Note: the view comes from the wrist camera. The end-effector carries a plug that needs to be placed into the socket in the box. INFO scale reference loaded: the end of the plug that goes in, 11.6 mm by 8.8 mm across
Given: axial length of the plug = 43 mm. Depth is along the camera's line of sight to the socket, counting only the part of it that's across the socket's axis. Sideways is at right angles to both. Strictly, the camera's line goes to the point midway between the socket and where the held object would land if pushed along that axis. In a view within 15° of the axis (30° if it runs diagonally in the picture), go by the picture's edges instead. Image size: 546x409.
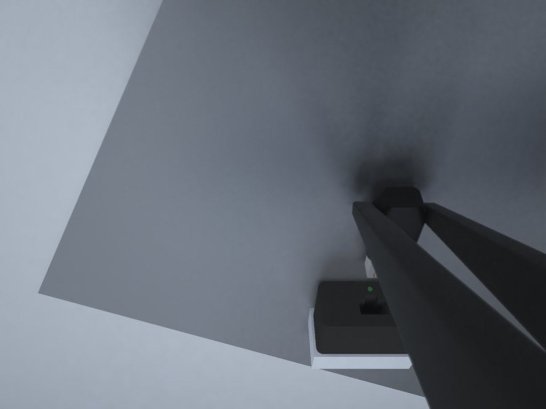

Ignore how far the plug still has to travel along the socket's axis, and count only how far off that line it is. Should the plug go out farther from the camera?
No

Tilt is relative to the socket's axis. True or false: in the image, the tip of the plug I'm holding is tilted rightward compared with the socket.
True

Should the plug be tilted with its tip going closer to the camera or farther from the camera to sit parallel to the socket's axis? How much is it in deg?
Closer, 3°

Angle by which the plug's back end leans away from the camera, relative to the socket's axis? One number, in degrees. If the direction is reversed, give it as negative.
-3
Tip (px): [380, 270]
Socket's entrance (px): [373, 306]
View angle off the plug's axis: 34°
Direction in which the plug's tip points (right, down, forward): [0.06, 0.67, 0.74]
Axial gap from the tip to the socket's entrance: 1.92 cm
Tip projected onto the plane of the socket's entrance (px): [371, 295]
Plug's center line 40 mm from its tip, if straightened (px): [407, 200]
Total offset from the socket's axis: 0.52 cm
